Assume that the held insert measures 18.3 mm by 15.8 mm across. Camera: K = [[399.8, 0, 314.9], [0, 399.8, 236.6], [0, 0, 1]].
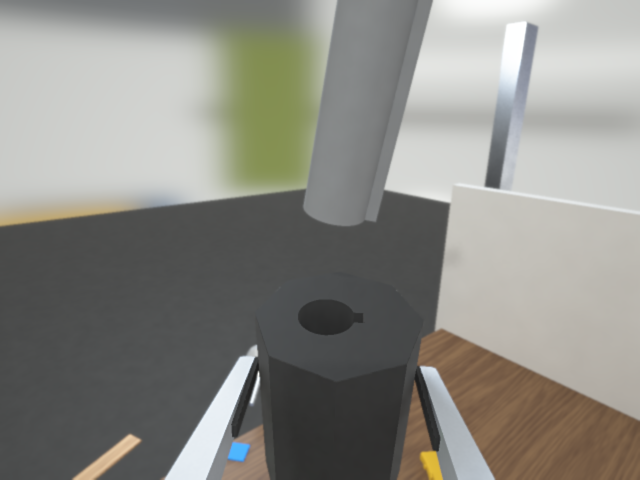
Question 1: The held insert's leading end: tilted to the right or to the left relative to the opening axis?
Left
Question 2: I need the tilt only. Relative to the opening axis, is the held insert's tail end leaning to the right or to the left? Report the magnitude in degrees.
Right, 9 degrees
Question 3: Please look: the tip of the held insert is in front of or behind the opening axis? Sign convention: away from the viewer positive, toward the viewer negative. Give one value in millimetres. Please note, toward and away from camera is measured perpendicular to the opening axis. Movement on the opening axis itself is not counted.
2.5
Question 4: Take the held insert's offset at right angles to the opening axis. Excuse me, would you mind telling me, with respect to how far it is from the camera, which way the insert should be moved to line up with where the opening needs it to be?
Nearer the camera
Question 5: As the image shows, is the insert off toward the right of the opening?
Yes
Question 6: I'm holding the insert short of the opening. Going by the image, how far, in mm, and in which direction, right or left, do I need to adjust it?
1.4 mm, left
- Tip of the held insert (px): [334, 211]
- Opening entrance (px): [326, 316]
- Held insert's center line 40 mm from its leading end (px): [370, 36]
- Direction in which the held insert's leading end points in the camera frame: [-0.16, 0.87, 0.46]
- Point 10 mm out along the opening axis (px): [327, 286]
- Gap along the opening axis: 31.0 mm
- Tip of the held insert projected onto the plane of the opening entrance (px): [331, 310]
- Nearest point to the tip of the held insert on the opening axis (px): [328, 215]
